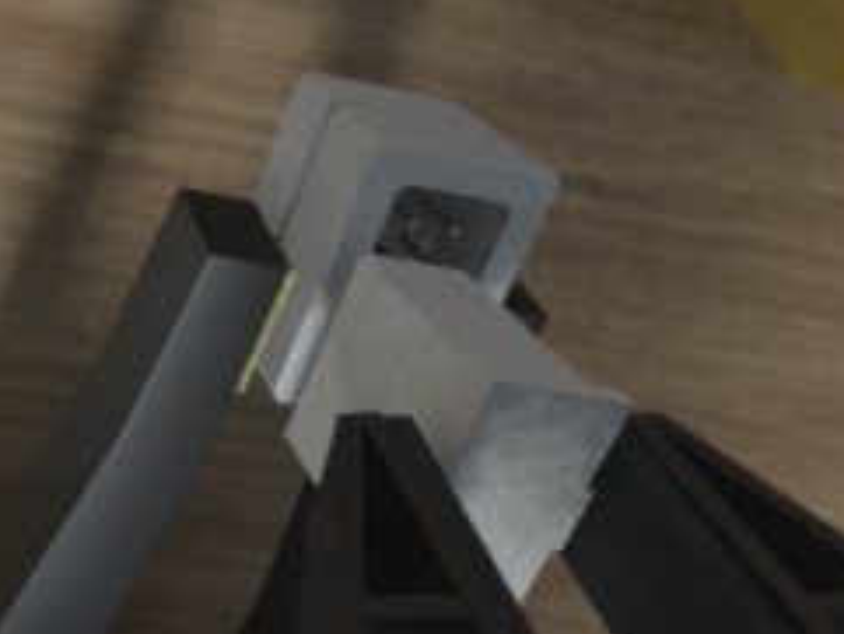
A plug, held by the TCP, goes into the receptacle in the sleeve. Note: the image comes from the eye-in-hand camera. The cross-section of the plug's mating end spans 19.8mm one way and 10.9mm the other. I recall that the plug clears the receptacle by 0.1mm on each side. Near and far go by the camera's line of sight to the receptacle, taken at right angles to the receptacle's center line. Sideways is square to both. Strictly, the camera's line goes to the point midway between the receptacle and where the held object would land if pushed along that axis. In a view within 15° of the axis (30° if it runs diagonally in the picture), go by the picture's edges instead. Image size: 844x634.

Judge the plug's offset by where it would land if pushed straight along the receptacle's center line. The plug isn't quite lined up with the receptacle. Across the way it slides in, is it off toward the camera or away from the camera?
away
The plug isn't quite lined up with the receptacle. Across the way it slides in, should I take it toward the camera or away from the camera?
toward
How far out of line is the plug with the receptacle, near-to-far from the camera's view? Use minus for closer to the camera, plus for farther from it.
+2 mm
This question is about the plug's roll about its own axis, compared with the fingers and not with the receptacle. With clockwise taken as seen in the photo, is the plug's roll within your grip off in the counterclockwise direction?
No
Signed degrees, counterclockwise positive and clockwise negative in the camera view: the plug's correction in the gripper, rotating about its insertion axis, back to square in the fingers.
11°
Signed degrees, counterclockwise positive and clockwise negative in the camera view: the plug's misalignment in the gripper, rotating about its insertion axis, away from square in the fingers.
-11°
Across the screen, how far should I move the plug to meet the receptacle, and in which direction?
6 mm to the right
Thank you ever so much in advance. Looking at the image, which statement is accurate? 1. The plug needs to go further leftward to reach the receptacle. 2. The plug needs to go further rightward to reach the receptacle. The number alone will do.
2
